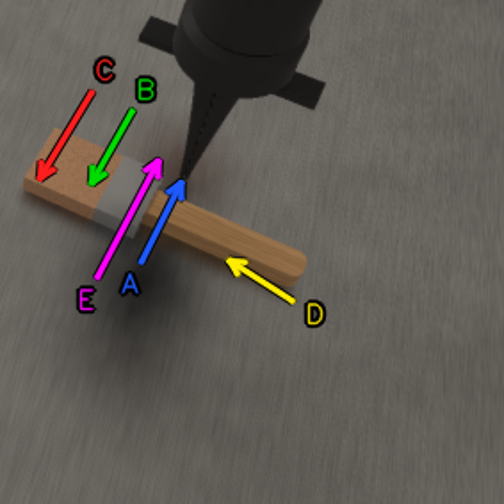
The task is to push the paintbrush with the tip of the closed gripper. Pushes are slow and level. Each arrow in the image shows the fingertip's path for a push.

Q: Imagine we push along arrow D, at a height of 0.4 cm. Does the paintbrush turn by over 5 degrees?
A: No.
